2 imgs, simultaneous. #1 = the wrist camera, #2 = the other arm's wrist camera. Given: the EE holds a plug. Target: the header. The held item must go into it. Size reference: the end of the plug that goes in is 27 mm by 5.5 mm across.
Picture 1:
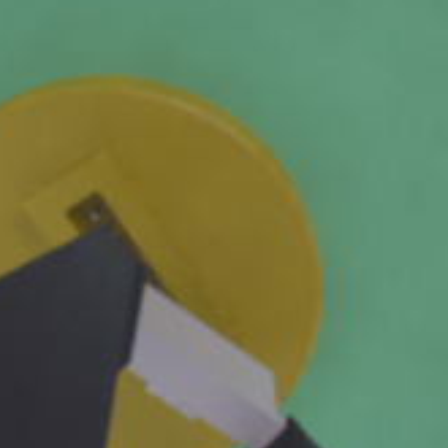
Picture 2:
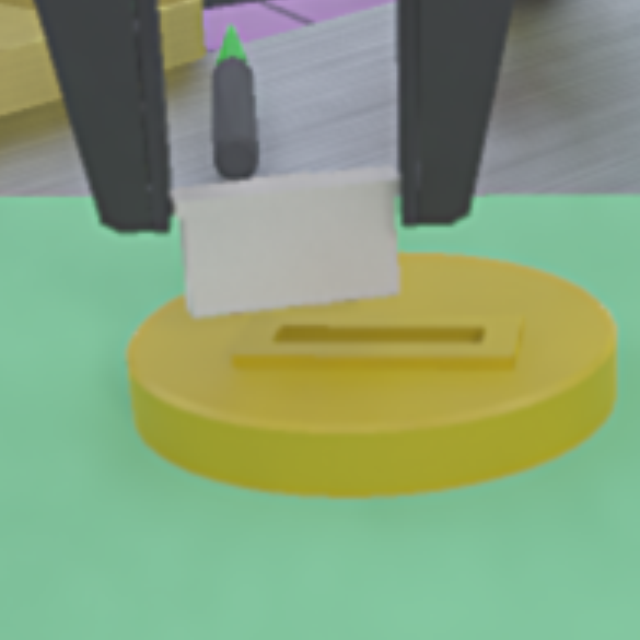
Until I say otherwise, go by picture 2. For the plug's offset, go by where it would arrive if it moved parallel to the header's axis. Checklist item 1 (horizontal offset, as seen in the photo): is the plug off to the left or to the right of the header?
Left
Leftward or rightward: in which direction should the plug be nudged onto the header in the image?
Rightward
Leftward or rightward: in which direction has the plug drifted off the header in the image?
Leftward
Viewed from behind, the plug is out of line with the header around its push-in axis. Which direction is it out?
Counterclockwise
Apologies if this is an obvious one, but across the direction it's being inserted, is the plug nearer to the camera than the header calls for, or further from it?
nearer
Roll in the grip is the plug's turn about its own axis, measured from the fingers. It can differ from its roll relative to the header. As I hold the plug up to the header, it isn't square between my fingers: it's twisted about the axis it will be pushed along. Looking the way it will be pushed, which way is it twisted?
Counterclockwise
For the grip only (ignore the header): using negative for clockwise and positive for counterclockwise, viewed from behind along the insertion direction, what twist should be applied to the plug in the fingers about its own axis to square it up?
-10°
